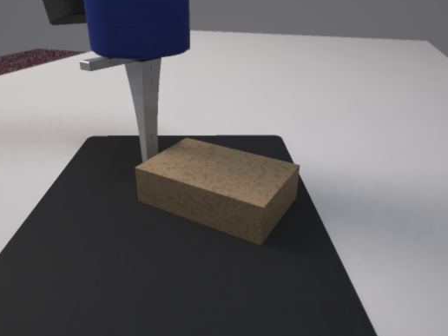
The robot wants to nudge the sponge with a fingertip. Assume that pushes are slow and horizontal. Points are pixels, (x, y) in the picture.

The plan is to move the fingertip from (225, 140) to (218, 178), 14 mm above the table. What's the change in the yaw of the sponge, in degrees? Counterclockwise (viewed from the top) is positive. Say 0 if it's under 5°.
0

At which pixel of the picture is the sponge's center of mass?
(217, 183)

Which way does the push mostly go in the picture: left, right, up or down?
down
